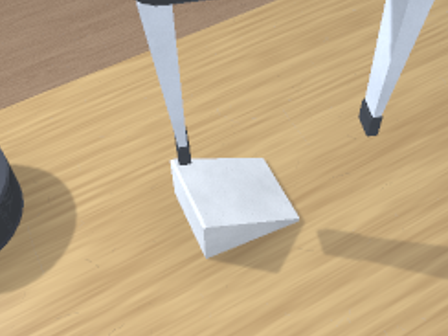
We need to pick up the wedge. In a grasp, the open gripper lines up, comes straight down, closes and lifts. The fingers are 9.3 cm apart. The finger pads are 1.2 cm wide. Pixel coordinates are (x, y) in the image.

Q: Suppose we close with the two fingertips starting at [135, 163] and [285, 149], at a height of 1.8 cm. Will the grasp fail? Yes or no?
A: Yes
